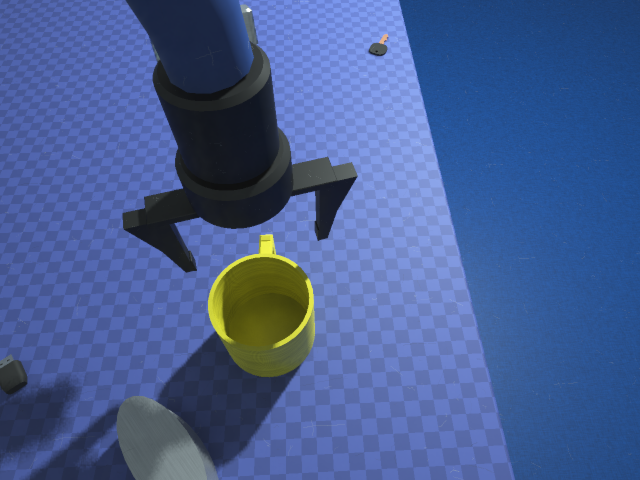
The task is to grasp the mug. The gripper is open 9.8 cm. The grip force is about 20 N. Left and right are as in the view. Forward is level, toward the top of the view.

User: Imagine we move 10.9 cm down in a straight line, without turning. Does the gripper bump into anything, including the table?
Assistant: Yes.
